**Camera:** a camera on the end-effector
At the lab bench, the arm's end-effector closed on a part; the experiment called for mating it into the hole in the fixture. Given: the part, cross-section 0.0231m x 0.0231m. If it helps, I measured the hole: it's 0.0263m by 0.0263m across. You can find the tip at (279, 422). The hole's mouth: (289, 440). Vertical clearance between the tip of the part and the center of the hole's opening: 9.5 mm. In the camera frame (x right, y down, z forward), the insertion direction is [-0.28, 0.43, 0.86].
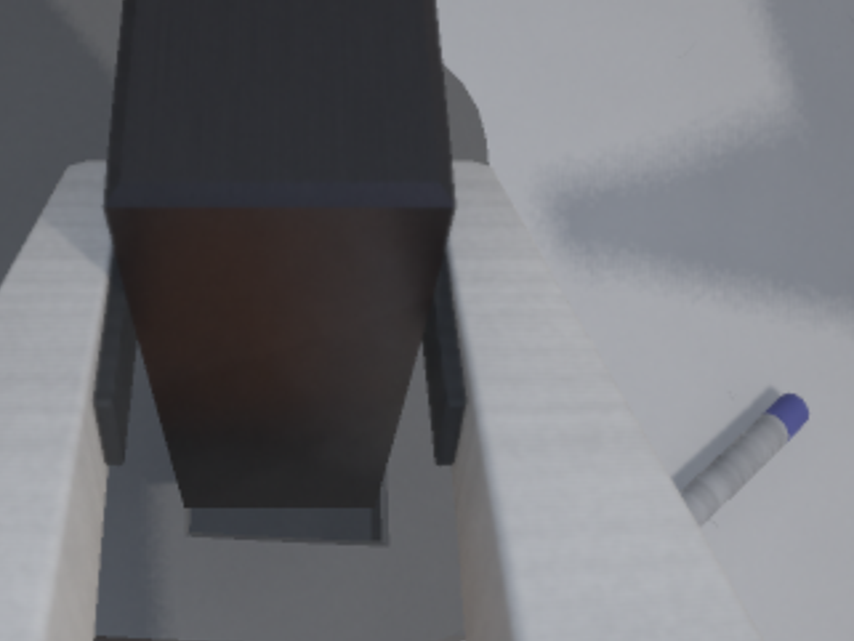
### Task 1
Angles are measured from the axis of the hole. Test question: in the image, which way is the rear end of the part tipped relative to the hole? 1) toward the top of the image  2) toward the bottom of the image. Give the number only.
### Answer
1

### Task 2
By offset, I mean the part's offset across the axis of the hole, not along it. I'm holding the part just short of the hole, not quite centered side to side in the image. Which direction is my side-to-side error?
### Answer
Leftward.

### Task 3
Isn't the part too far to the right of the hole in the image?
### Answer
No

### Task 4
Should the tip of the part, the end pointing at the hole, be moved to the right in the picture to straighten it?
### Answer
No

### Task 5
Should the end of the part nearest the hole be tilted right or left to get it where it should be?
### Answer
left

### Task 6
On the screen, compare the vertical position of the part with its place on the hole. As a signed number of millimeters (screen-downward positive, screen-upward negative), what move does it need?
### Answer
-0.7 mm

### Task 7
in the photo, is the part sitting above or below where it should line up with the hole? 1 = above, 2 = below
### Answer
2

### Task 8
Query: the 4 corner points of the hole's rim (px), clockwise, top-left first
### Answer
(195, 339), (377, 357), (383, 540), (190, 530)

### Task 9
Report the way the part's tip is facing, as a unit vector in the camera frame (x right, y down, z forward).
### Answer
[0.00, 0.49, 0.87]

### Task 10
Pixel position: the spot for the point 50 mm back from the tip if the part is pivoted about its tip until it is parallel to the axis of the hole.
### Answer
(436, 259)

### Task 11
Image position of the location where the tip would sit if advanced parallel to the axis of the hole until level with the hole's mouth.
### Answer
(259, 442)

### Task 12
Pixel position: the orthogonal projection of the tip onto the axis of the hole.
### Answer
(310, 420)
